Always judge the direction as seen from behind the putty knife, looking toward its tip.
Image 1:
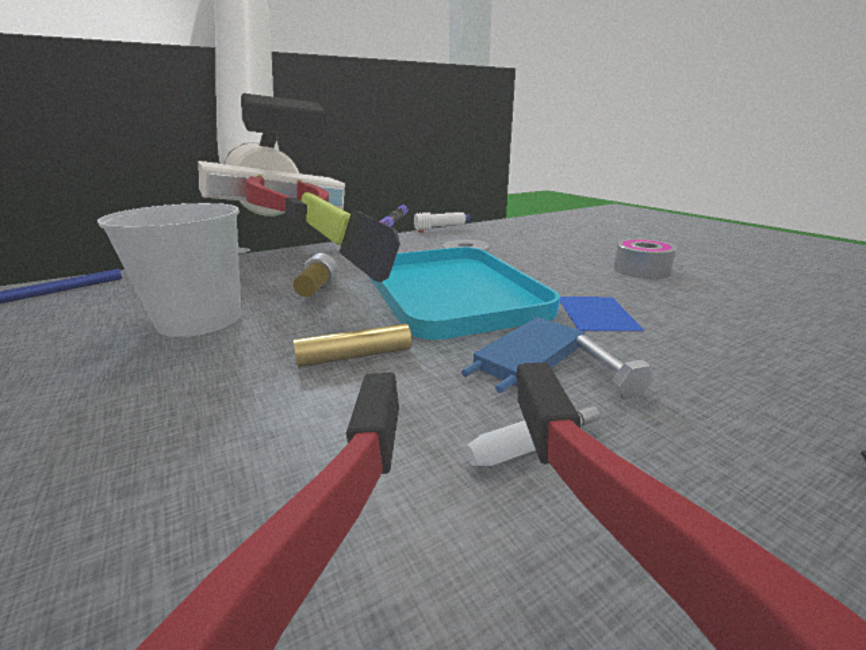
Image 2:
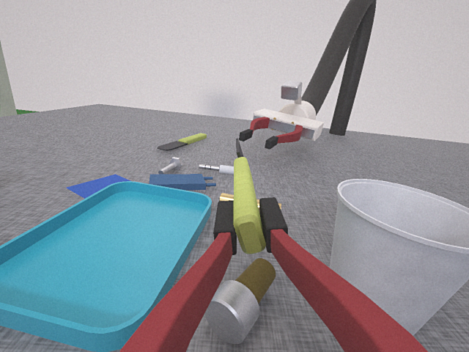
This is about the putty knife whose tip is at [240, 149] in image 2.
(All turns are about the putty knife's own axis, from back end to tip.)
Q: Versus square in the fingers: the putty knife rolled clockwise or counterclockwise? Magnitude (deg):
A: Counterclockwise, 12°
